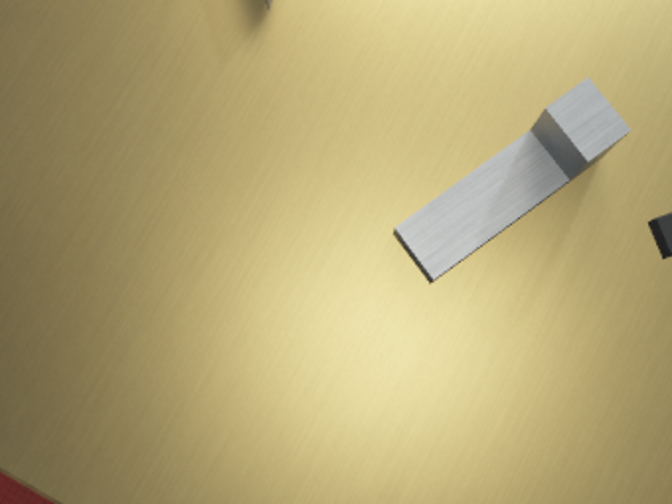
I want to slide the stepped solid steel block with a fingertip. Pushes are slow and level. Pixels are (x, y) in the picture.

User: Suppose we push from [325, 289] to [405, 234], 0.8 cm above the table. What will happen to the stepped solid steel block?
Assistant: It slides along with almost no turn.
